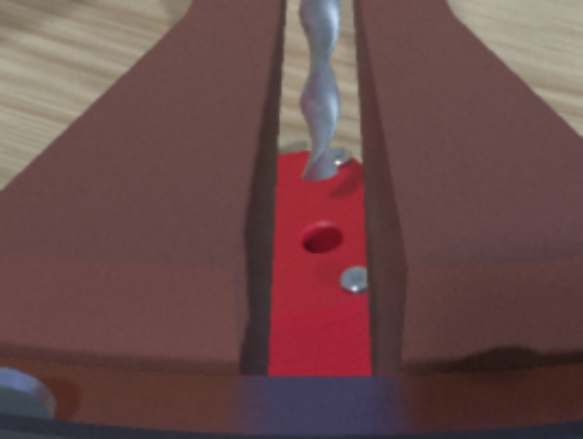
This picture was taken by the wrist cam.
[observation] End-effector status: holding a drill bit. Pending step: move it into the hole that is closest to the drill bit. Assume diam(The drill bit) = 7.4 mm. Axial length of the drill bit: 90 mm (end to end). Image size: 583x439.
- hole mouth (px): (321, 237)
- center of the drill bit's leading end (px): (319, 174)
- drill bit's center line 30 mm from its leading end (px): (319, 36)
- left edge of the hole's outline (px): (301, 241)
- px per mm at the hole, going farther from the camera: 3.4
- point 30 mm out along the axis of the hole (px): (294, 115)
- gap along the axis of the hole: 12.2 mm
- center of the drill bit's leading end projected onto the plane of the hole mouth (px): (329, 220)
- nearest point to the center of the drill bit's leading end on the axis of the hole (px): (311, 190)

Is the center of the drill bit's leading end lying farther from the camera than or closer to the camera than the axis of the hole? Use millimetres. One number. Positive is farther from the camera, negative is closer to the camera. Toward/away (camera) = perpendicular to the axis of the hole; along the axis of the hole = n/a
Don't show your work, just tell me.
4.3

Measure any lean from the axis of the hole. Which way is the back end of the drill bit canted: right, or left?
It's canted right.

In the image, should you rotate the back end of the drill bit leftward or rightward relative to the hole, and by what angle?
Leftward, 9°
